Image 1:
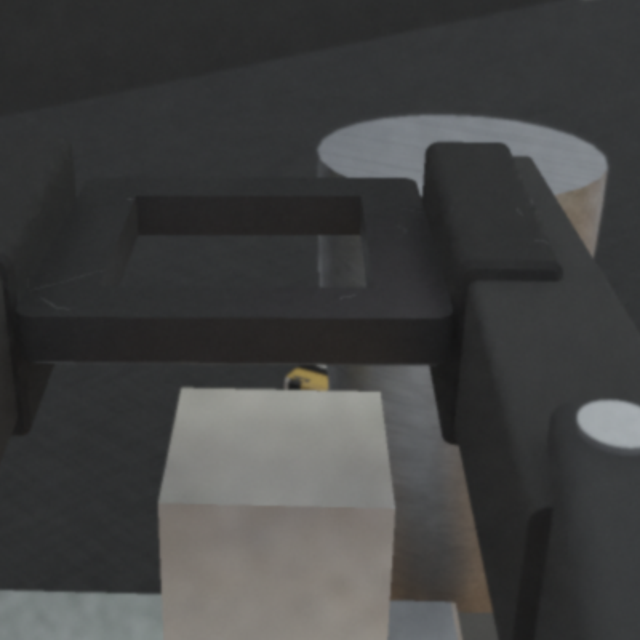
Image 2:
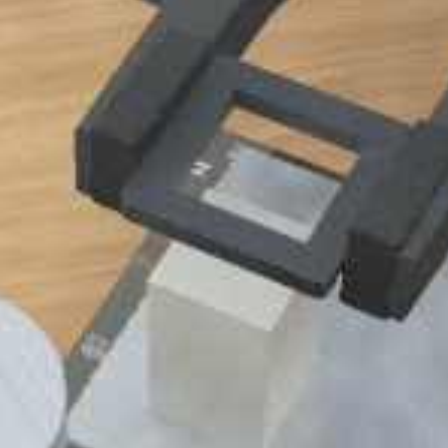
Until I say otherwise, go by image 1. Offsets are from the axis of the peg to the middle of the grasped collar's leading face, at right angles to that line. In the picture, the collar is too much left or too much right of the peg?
Too much left
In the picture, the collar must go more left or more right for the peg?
More right
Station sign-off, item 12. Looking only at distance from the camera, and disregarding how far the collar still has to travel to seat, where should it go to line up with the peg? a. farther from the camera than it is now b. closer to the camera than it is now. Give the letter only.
a
